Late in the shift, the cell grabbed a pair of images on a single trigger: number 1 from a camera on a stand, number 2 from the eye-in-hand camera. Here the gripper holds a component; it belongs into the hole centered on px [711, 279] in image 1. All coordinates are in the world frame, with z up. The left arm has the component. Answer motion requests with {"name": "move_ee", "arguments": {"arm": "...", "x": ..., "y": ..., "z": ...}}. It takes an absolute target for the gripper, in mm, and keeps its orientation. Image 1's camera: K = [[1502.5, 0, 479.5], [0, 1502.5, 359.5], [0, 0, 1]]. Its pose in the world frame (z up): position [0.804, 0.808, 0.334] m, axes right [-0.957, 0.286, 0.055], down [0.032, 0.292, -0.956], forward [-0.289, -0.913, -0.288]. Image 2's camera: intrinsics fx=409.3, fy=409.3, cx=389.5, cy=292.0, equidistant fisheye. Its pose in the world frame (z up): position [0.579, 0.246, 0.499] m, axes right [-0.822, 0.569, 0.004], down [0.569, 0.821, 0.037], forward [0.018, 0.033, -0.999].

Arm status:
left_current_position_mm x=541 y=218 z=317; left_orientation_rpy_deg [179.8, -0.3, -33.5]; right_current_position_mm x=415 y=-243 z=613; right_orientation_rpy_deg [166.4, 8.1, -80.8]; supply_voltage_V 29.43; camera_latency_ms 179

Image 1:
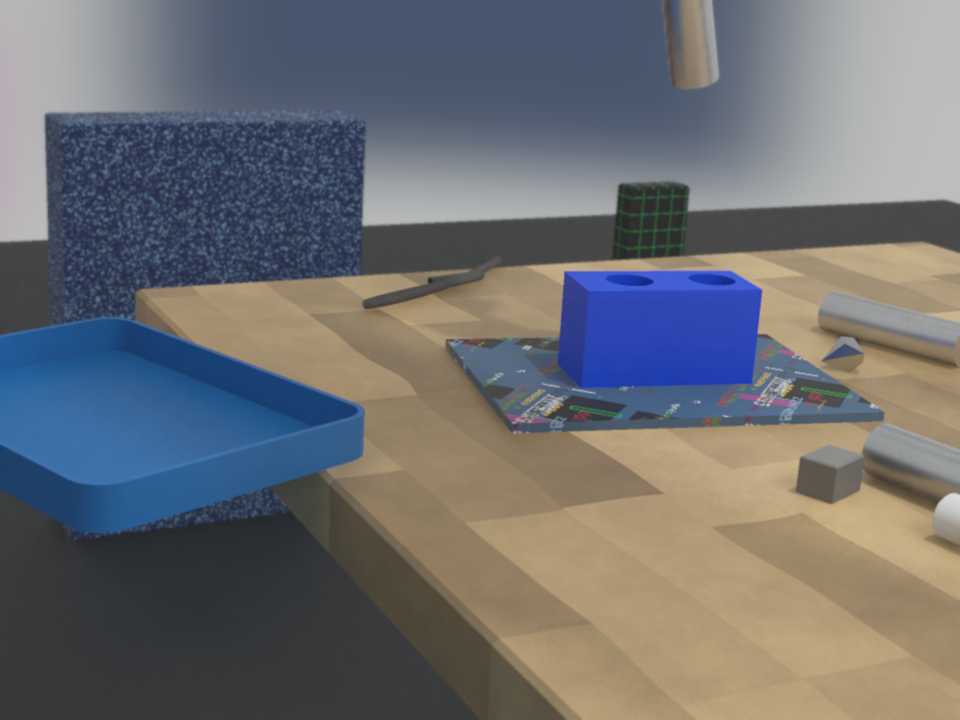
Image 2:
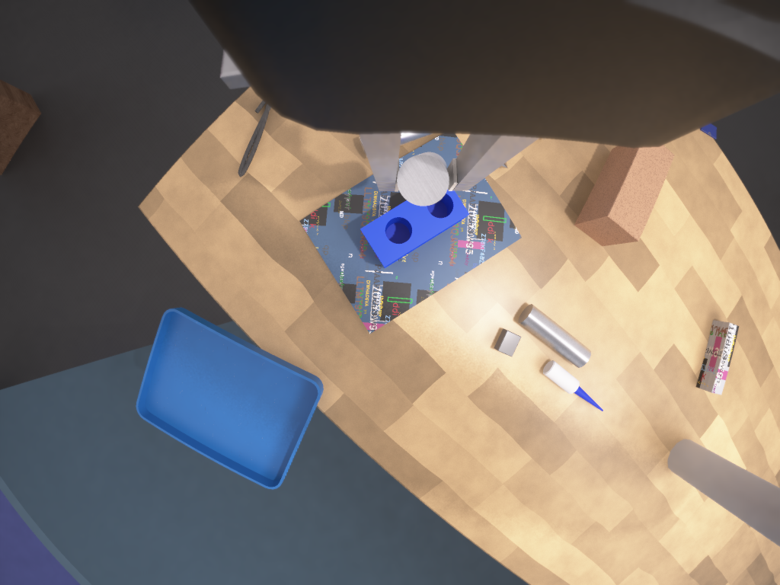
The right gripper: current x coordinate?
415
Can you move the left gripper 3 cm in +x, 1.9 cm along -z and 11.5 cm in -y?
{"name": "move_ee", "arguments": {"arm": "left", "x": 571, "y": 103, "z": 298}}
